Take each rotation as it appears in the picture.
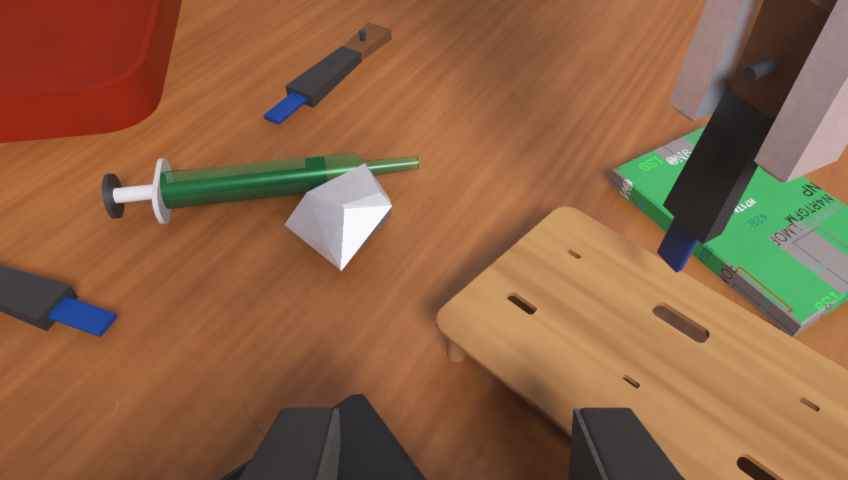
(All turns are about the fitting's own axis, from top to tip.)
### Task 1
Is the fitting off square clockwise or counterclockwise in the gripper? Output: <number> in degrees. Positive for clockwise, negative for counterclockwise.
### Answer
0.5
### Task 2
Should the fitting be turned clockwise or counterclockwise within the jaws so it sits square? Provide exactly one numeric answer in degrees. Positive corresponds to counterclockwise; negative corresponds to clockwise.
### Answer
0.5
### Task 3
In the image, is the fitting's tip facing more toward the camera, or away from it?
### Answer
away
